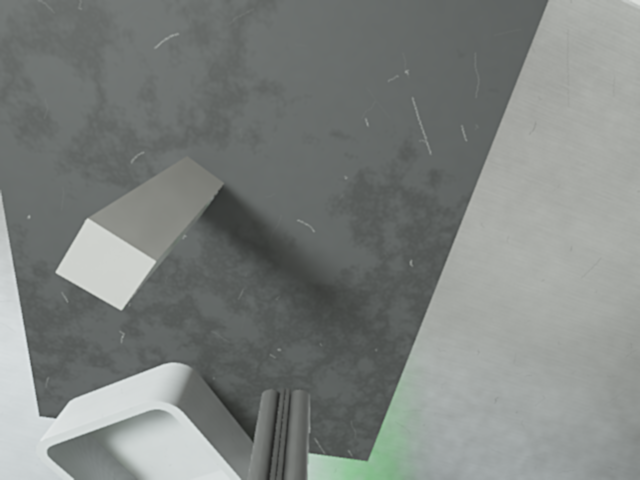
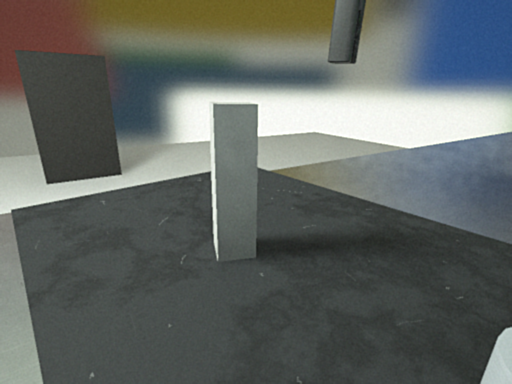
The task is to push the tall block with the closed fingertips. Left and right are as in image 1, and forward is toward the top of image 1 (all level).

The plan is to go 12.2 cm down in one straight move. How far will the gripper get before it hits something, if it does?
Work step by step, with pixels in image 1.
Path of the gripper's tip: (286, 403) to (303, 238)
Height above the table: 11.4 cm to -0.8 cm
After 11.5 cm, a finger hits the table at (301, 254).
Answer: About 11.5 cm
